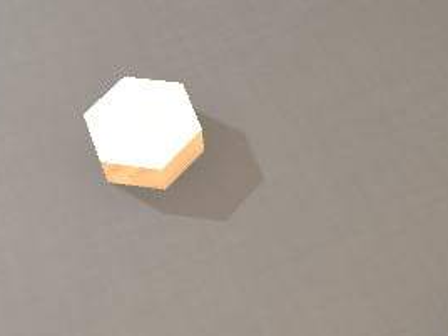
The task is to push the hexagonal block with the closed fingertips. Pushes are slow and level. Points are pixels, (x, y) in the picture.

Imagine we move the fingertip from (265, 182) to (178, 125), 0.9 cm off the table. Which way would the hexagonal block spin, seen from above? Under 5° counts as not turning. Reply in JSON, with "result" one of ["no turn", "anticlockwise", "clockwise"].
{"result": "anticlockwise"}
